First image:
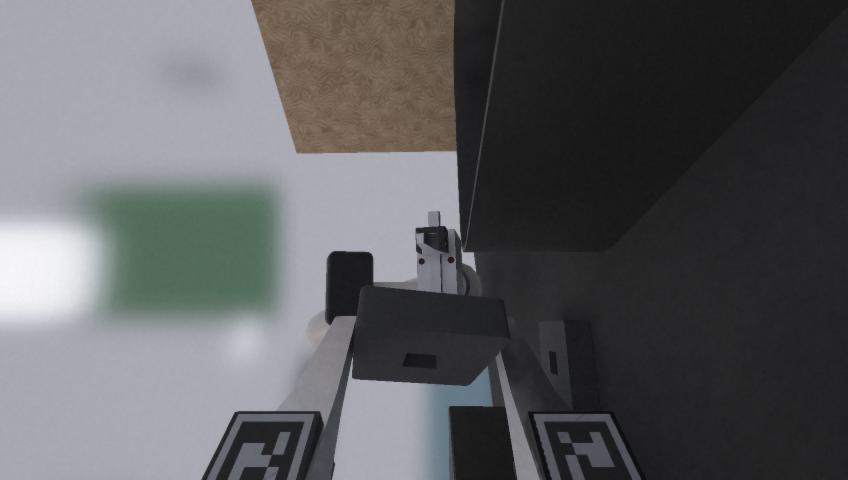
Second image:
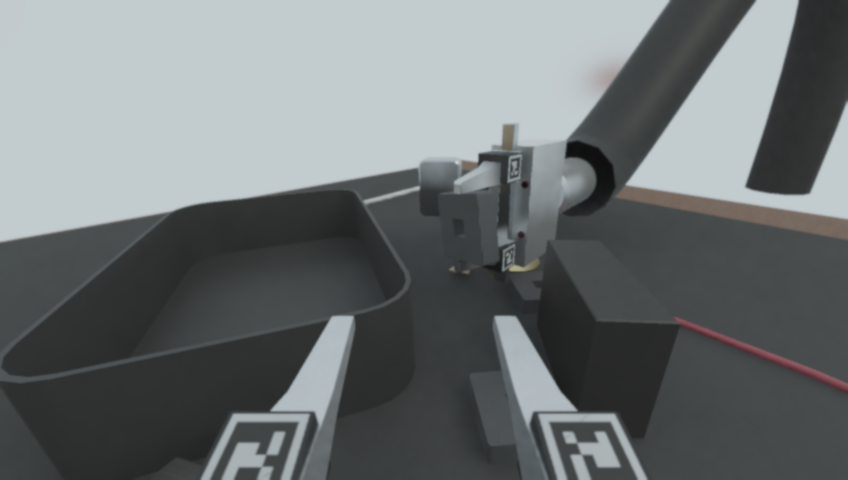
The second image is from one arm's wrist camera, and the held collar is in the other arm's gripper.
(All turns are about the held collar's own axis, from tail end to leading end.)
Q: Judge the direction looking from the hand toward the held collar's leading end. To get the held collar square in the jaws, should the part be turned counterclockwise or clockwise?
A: Counterclockwise
